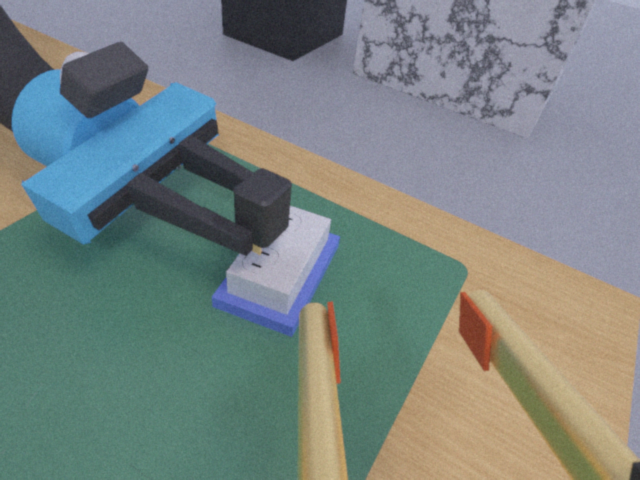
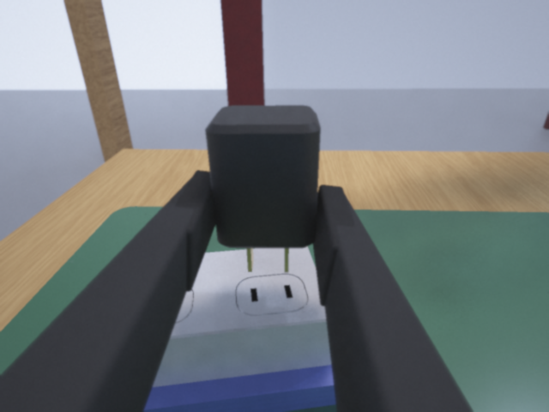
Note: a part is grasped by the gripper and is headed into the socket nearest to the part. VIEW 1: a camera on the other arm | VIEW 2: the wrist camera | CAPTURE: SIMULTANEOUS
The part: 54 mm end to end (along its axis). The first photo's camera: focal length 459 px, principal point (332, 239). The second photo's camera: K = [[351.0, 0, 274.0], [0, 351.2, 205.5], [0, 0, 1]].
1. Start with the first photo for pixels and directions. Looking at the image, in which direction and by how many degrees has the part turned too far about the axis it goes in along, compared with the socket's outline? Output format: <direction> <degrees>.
clockwise 9.4
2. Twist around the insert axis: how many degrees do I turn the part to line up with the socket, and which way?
9.4°, counterclockwise
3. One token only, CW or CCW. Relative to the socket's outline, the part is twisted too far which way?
CW
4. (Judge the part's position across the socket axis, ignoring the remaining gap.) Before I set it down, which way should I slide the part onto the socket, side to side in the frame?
Left
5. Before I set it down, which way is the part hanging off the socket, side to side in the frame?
Right
